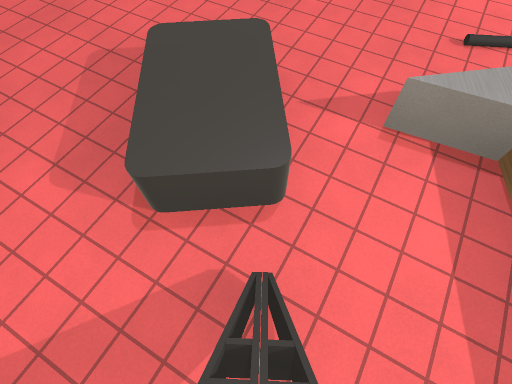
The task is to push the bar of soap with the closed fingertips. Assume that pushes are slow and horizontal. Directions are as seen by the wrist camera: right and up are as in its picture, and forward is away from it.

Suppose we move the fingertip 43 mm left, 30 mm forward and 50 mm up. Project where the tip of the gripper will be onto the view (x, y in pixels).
[158, 146]

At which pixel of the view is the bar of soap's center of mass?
[213, 106]

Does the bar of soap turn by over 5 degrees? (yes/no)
yes
